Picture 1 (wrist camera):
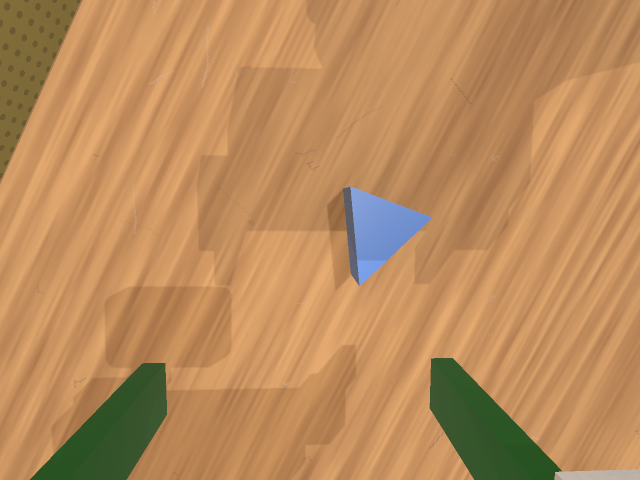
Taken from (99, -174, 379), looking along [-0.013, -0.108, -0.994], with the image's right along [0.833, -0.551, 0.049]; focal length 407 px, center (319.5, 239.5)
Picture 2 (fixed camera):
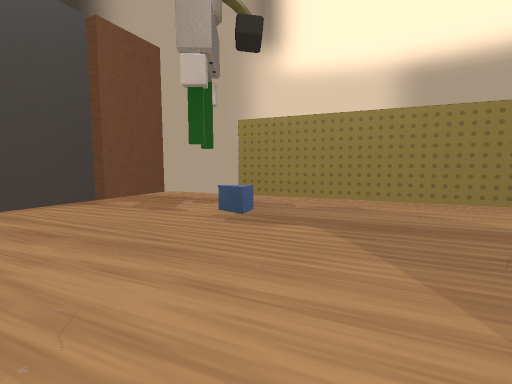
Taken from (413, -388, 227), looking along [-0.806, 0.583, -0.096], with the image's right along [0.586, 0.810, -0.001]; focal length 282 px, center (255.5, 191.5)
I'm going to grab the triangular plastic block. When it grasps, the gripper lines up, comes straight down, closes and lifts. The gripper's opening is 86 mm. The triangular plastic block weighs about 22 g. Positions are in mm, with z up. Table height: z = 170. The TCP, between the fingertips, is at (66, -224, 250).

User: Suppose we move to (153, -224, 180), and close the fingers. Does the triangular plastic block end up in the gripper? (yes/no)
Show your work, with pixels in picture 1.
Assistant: Open fingertips: (360, 226) and (530, 226)
Their height above the table: 10 mm
Way in: a finger hits the triangular plastic block at (366, 211).
Answer: no

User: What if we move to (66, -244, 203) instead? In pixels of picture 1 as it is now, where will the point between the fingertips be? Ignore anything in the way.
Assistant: (324, 372)

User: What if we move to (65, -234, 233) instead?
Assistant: (313, 387)

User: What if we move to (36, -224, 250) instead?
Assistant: (225, 434)

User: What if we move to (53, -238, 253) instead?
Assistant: (292, 445)
